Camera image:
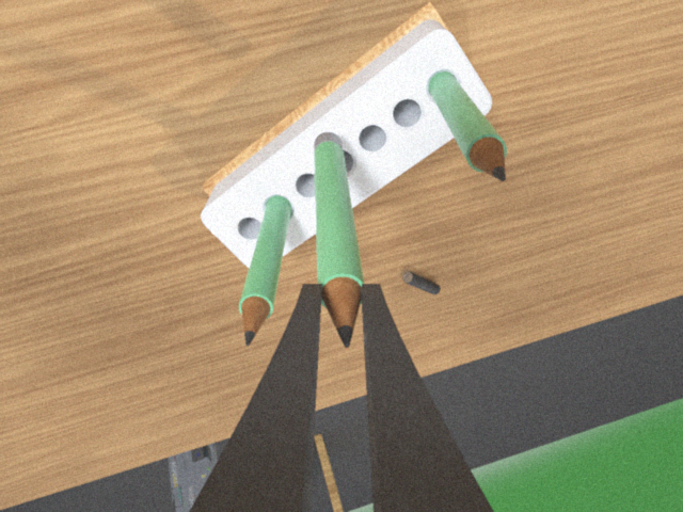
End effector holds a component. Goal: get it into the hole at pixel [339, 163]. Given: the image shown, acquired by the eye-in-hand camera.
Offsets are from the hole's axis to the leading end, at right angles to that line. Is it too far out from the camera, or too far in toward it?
Too far in toward the camera, 15.4 mm.
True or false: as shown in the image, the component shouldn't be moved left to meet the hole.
True
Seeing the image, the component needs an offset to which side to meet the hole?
The right
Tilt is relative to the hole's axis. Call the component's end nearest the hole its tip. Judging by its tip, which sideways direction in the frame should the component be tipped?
Right
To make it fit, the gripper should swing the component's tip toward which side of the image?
Right
